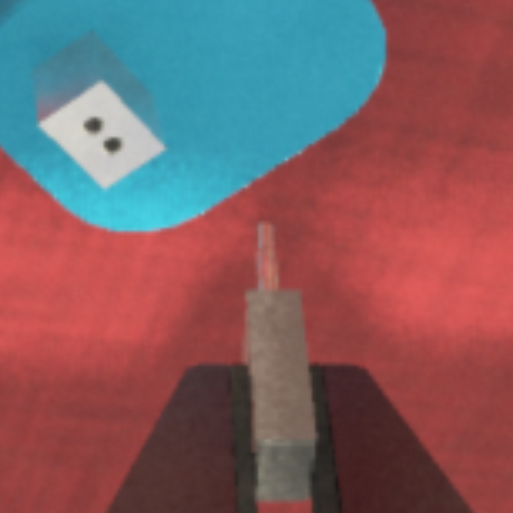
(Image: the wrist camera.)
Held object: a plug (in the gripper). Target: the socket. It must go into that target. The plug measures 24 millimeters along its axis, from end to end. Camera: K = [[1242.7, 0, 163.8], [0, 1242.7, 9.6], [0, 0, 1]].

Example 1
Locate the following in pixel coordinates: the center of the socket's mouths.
[103, 136]
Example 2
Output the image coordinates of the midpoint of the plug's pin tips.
[264, 240]
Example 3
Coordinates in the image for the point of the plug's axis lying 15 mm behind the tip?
[275, 378]
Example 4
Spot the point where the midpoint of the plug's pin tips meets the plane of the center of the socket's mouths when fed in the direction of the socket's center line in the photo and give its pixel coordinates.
[217, 101]
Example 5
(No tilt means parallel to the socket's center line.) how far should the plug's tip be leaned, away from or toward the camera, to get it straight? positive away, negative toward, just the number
+3°
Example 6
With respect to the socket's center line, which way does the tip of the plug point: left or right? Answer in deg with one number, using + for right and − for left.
10
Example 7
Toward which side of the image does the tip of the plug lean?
Right
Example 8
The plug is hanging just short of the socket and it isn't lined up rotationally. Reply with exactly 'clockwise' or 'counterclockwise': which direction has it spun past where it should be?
clockwise
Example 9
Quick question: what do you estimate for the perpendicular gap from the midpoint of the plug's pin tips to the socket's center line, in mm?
12.7
